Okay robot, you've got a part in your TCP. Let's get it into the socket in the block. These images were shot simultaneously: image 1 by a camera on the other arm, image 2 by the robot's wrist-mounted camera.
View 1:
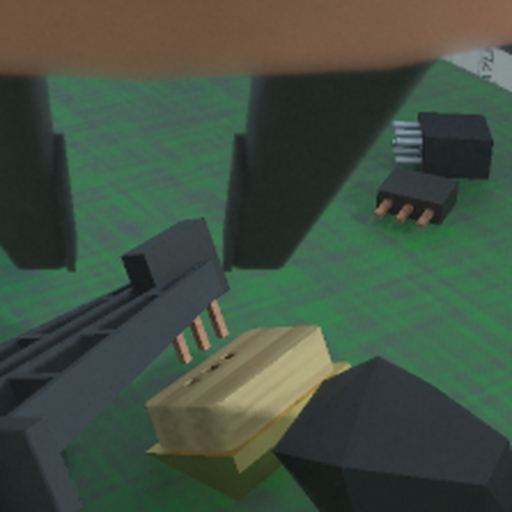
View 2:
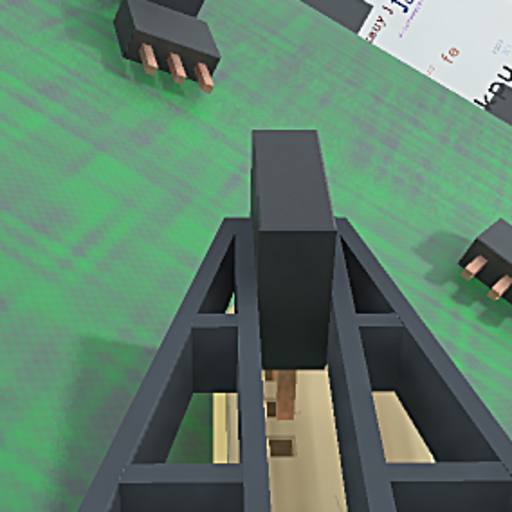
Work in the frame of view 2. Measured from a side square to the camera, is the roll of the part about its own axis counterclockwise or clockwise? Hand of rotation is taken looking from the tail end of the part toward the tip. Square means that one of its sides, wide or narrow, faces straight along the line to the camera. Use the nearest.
counterclockwise
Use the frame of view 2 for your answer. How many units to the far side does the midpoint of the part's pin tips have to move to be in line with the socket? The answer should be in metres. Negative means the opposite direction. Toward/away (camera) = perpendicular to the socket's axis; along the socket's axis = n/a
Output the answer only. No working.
-0.0002
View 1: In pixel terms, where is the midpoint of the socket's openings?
(210, 368)
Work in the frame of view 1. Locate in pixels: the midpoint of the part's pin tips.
(204, 348)
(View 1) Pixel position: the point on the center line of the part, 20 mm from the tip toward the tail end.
(180, 282)
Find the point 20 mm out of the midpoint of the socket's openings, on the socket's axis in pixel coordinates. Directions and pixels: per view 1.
(186, 302)
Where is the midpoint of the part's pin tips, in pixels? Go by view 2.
(281, 375)
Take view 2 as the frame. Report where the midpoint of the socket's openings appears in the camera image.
(278, 407)
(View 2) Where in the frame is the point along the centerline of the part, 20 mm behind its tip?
(286, 262)
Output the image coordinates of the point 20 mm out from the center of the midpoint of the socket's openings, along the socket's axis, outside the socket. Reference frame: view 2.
(283, 299)
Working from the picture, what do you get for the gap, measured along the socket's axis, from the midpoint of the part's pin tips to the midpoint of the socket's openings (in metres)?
0.0060
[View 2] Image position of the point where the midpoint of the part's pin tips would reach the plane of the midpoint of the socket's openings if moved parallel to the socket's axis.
(279, 406)
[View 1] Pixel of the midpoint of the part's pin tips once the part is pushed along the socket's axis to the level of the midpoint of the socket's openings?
(212, 368)
